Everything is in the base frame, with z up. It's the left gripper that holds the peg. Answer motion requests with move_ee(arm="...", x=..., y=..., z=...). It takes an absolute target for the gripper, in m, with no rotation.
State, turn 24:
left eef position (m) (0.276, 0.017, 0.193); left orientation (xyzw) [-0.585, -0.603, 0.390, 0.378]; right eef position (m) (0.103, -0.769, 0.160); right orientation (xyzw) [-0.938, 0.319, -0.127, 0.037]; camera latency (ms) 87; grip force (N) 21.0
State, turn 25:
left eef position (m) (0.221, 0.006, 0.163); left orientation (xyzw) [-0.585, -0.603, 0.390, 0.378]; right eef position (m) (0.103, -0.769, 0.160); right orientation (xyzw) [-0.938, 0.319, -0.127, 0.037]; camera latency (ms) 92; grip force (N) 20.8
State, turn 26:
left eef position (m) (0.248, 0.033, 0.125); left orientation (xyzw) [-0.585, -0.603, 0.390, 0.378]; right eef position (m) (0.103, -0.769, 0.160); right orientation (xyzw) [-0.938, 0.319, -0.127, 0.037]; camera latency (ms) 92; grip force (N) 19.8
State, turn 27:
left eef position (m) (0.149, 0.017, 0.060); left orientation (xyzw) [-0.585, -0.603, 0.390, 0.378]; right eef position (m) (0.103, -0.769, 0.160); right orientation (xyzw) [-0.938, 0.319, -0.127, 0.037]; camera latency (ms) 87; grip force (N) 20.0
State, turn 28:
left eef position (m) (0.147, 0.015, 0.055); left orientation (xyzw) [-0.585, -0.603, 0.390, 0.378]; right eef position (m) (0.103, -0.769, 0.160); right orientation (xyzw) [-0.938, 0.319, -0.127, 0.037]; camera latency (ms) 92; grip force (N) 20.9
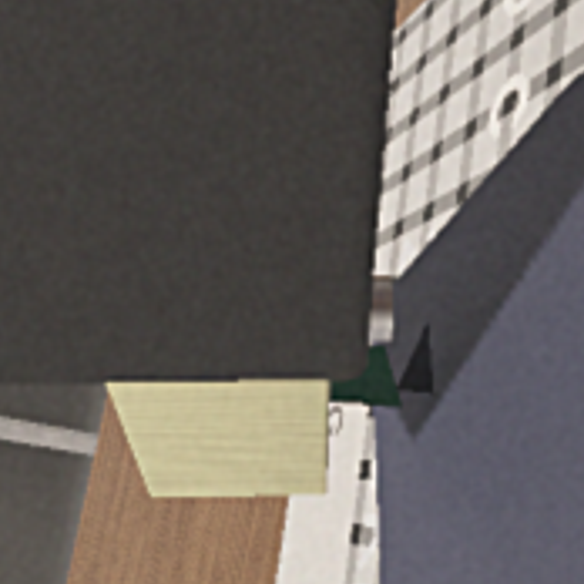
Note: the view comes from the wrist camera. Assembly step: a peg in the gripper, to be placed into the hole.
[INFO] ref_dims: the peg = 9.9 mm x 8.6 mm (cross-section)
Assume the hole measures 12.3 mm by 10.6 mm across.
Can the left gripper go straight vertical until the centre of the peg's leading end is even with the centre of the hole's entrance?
move_ee(arm="left", x=0.147, y=0.015, z=0.051)
